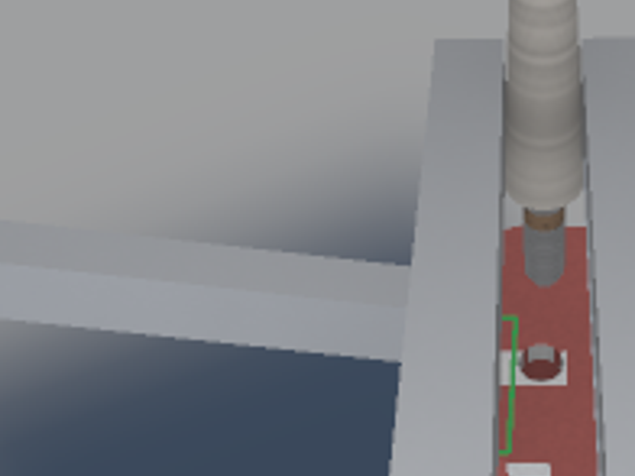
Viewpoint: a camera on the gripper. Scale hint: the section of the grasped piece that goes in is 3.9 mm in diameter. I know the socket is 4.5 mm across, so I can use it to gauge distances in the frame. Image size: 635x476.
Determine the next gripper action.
Move the grasped piece 2.7 mm to the near side. Then guide it straight in.
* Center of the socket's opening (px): (541,361)
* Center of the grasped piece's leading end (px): (544,278)
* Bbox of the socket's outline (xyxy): [519, 343, 563, 379]
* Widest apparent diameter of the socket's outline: 44 px
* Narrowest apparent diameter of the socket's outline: 36 px
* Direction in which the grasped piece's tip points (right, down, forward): [-0.01, 0.73, 0.69]
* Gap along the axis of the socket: 10.0 mm
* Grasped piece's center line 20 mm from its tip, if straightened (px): (543,138)
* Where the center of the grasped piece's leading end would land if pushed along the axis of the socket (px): (544,339)
